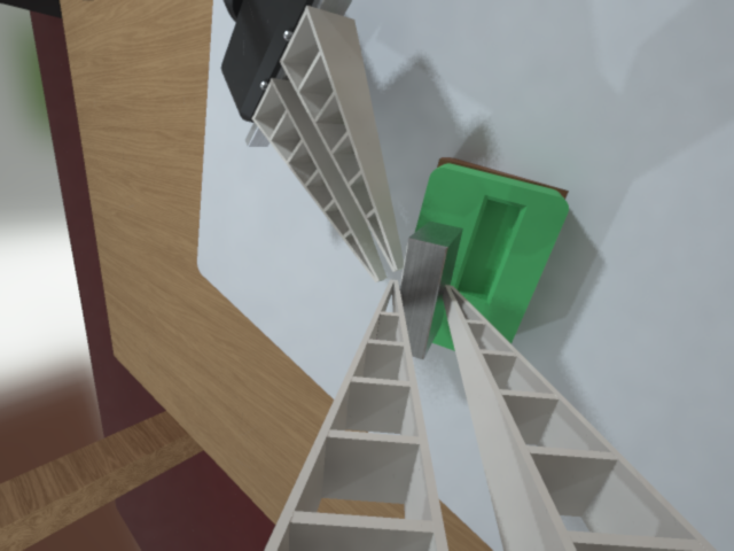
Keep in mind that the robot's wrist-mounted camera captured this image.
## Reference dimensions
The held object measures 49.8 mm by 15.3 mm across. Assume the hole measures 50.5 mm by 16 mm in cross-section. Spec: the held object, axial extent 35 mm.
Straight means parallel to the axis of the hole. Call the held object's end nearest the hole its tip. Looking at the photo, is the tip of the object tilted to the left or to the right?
To the right.
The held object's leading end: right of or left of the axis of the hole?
Left
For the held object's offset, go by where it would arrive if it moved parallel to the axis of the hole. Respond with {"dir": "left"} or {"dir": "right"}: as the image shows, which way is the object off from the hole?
{"dir": "left"}
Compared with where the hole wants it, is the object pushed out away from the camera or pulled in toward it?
Pushed out
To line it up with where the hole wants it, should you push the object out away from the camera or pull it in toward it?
Pull in
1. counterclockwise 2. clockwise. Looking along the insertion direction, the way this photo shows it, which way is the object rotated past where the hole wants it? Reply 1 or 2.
1
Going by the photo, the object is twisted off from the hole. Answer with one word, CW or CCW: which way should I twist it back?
CW
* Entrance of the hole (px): (487, 253)
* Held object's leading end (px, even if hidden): (435, 275)
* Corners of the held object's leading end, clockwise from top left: (431, 222), (461, 229), (440, 323), (413, 315)
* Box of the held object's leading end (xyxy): [413, 222, 461, 323]
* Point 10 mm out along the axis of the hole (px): (486, 259)
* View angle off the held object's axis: 23 deg
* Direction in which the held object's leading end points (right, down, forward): [0.39, -0.31, 0.87]
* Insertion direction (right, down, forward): [0.33, -0.33, 0.89]
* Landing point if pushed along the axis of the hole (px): (442, 261)
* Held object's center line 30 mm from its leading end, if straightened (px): (423, 299)
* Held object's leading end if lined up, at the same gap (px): (484, 266)
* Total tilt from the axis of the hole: 4 deg
